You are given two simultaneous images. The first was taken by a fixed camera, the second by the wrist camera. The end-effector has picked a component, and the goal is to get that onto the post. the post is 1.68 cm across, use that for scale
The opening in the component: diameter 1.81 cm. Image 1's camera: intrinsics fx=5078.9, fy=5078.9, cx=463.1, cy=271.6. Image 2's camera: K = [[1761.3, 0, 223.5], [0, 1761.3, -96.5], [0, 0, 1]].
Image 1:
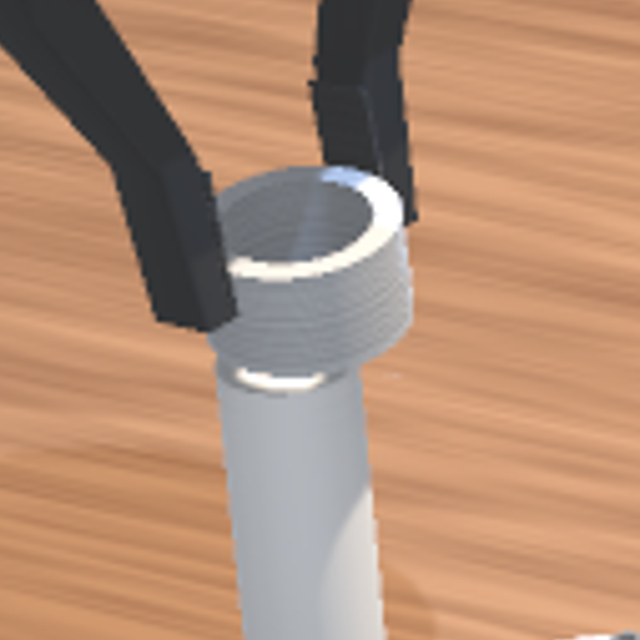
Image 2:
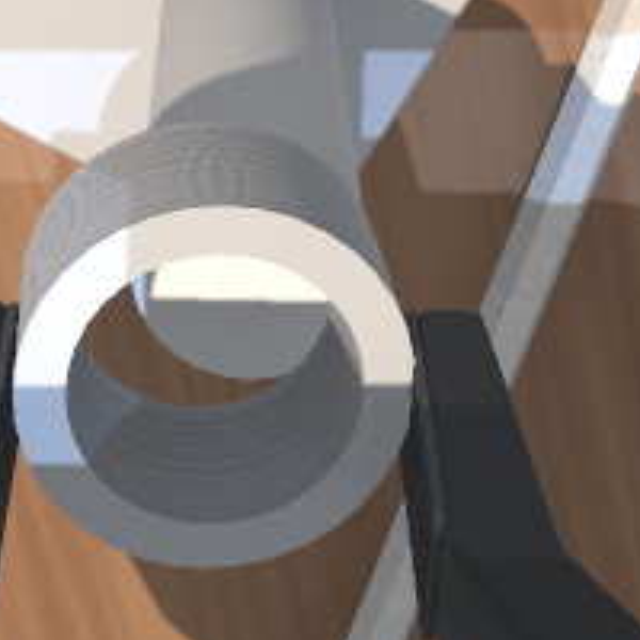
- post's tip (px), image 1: x=286, y=359
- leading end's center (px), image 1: x=310, y=320
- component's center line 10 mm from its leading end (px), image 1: x=299, y=247
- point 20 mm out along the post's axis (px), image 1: x=271, y=205
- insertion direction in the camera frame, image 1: [0.07, 0.88, 0.47]
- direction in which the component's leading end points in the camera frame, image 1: [0.10, 0.84, 0.53]
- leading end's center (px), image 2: x=201, y=287
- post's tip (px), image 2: x=251, y=272
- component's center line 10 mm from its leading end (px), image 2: x=211, y=361
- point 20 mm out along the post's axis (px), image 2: x=254, y=436
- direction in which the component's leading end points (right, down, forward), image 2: [-0.07, -0.26, 0.96]
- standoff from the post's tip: 4 mm
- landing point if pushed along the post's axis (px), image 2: x=202, y=260
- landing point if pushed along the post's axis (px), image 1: x=313, y=349
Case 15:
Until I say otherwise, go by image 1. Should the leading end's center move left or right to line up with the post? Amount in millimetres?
3 mm left
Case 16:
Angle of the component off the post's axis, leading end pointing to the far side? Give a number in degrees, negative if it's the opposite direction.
4
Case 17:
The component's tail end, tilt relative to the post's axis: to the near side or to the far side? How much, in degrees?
4° to the near side
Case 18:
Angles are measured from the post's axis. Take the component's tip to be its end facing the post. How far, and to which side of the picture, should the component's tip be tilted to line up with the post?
2° to the left
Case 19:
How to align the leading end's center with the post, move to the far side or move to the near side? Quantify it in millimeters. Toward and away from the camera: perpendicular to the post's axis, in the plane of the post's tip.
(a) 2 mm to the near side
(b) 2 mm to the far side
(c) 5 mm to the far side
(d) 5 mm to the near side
a
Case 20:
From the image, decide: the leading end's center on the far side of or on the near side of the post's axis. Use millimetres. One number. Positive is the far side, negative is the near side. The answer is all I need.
2
